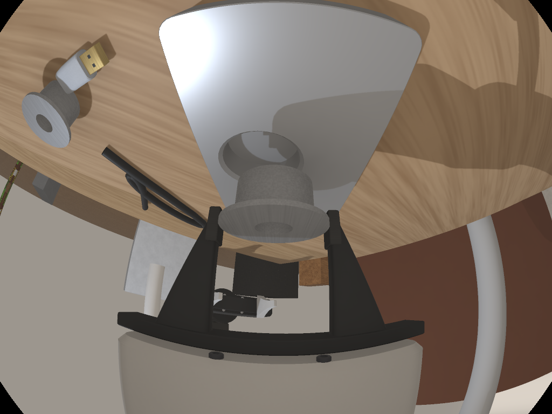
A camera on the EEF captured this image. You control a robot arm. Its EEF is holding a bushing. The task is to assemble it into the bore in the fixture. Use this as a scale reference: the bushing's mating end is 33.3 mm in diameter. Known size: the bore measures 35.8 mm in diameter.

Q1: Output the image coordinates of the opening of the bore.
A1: (260, 163)
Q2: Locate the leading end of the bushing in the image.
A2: (275, 187)
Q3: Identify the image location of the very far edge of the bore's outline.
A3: (260, 184)
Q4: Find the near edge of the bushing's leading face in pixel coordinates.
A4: (278, 164)
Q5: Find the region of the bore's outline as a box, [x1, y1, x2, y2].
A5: [222, 134, 300, 184]
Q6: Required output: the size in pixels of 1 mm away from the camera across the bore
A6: 1.4
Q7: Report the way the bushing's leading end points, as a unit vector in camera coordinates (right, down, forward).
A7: [0.02, -0.90, 0.43]
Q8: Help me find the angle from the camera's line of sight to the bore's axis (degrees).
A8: 51 degrees
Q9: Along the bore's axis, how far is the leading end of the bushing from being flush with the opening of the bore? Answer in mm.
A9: 10 mm
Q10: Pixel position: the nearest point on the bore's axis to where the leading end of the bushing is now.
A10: (258, 181)
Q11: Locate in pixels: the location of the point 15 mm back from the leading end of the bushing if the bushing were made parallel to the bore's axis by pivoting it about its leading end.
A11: (273, 218)
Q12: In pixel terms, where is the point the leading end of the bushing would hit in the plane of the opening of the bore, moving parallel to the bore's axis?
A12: (276, 169)
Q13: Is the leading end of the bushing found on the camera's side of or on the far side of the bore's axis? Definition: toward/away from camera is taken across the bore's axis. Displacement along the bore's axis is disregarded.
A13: far side
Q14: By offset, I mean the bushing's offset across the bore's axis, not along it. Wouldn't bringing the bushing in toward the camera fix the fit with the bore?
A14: Yes
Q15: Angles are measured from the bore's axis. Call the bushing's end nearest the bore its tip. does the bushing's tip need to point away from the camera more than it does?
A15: yes
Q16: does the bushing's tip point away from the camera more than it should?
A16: no
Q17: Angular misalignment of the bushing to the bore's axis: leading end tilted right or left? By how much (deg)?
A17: left, 1 degree
